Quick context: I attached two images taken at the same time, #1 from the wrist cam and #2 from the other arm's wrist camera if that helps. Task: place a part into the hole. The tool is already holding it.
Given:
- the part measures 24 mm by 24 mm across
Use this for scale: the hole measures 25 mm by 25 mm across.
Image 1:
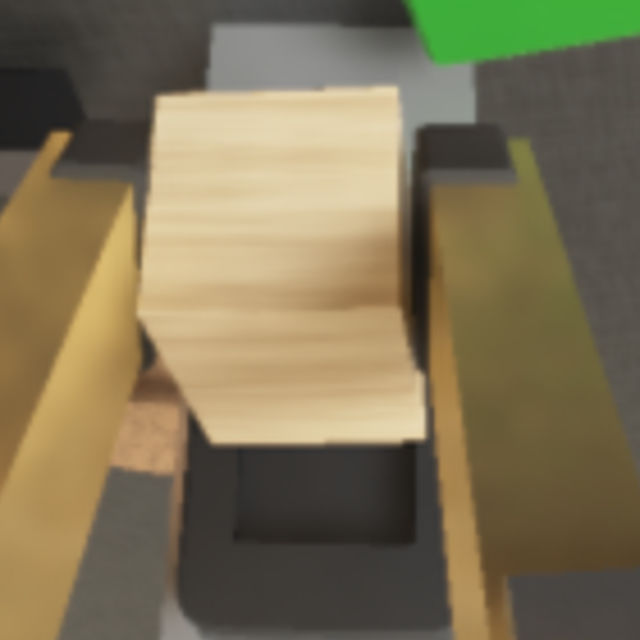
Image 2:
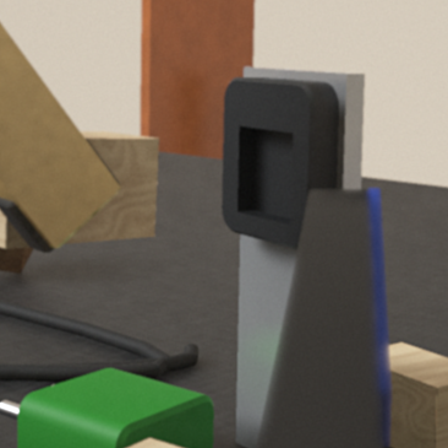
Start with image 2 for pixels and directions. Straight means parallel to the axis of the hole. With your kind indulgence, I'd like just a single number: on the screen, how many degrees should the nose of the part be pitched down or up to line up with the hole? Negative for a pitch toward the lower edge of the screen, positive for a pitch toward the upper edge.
+2°

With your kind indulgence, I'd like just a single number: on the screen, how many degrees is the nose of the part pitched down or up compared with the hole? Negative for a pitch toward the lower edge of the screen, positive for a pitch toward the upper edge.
-2°

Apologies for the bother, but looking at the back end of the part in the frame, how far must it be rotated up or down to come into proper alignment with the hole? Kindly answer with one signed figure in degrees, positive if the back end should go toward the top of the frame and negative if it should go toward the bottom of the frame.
-2°

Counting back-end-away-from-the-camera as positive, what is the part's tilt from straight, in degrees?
-6 degrees
